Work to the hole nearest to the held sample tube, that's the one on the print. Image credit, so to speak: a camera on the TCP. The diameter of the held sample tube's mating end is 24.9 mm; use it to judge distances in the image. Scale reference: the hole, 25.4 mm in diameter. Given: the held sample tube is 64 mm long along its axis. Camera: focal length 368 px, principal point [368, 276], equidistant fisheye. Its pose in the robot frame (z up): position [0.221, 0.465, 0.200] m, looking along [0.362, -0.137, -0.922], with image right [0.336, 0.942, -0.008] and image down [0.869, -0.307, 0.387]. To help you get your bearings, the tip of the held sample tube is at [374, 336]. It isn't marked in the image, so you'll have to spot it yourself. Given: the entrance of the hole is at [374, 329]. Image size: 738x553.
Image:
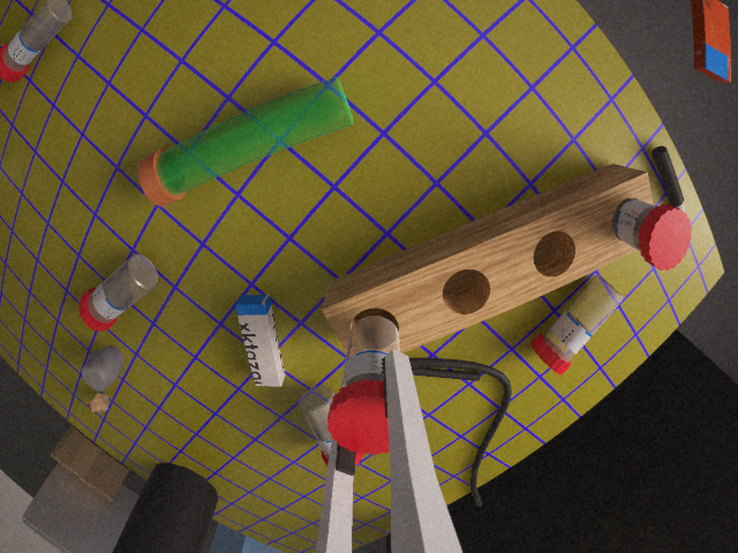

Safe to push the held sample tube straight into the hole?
Yes. It's lined up and straight, so guide it straight in.

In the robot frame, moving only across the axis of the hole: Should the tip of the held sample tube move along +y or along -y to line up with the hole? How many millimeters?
0 mm

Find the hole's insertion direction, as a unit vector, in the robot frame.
[0.00, 0.00, -1.00]

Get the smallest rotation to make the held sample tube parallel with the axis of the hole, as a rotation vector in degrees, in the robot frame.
[-1, 1, 0]

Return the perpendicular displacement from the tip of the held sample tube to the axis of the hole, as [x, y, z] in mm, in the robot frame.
[0.1, 0.1, 0.0]
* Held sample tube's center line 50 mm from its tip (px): [371, 401]
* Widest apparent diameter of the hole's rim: 49 px
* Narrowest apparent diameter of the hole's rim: 41 px
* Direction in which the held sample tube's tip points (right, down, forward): [0.04, -0.37, 0.93]
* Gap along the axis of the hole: 7 mm
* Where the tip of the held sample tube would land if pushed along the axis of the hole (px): [374, 329]
